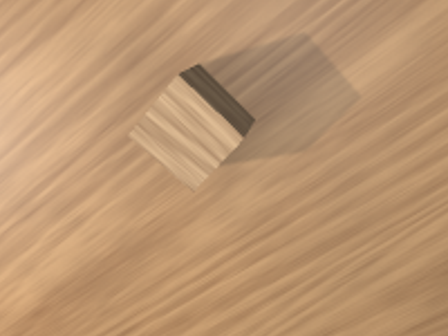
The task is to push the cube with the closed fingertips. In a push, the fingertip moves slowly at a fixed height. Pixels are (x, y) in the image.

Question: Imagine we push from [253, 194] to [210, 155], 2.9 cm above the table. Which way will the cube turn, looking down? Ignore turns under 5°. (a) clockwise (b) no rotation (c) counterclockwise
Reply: b
